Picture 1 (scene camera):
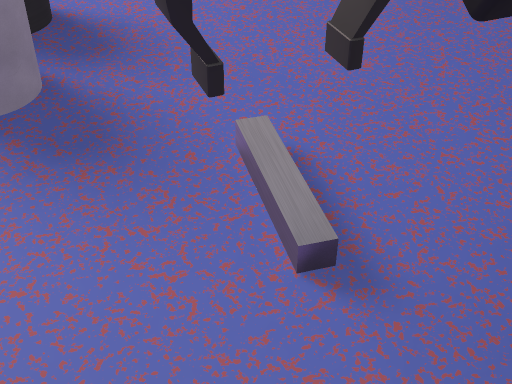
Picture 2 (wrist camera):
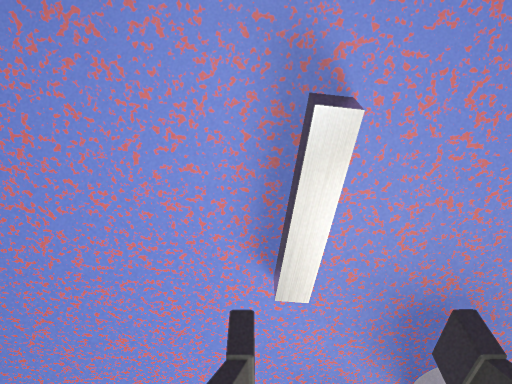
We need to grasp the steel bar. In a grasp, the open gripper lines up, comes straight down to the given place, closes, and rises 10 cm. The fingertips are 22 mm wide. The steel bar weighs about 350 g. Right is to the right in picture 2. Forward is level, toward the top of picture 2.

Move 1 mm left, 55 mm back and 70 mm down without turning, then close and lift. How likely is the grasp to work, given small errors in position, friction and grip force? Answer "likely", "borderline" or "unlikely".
likely
